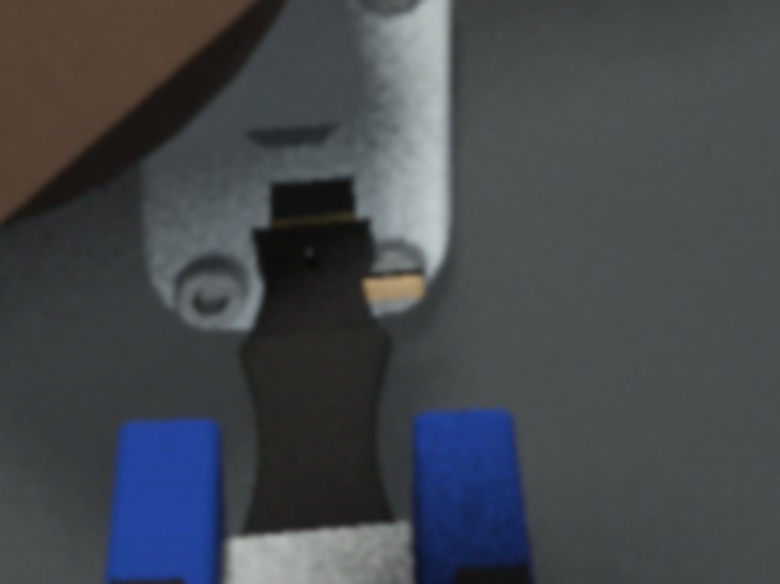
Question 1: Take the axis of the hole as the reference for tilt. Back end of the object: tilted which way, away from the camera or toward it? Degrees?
Away from the camera, 6°
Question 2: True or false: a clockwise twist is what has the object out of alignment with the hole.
False
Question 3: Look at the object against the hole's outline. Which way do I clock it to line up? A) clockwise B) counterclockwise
A
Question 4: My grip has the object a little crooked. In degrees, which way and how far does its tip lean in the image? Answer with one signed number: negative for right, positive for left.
-6°
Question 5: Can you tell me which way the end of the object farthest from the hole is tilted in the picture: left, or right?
Left
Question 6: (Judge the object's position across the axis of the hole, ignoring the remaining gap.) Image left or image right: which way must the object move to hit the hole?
Image left
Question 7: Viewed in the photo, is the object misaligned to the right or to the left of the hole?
Right
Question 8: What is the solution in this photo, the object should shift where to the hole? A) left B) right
A
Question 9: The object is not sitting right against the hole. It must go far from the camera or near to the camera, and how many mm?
Far from the camera, by 2.3 mm.
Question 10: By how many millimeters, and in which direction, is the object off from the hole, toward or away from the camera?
2.3 mm toward the camera
